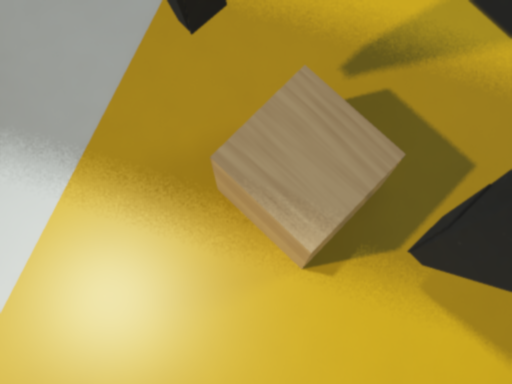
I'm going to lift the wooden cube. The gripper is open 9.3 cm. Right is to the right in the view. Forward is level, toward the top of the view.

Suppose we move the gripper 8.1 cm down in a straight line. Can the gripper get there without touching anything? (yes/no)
no
